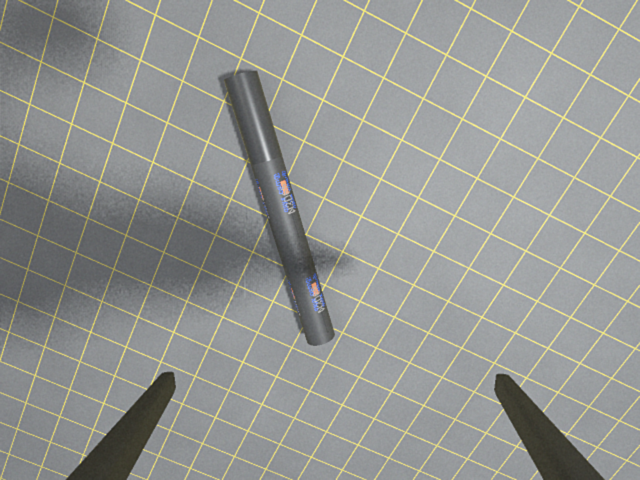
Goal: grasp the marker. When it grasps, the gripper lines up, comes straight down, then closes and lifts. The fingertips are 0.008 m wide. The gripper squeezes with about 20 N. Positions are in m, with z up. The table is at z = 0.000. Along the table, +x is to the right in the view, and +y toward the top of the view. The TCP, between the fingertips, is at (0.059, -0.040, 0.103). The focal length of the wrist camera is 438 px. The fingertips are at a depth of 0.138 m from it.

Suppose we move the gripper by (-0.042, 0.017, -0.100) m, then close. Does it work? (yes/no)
yes
